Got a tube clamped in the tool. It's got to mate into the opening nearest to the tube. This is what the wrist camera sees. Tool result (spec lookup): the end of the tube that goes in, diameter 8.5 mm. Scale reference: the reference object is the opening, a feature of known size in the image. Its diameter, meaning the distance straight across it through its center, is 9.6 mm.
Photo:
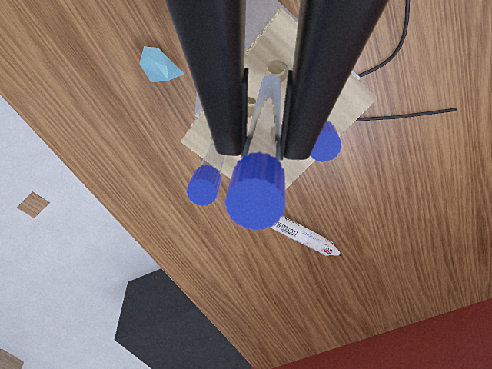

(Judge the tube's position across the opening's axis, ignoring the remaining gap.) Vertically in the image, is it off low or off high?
Low
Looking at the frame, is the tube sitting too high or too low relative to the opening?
Too low
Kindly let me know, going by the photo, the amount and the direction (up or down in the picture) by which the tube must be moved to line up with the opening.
Up, 3 mm
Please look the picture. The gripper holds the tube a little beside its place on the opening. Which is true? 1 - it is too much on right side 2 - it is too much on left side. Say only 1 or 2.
2
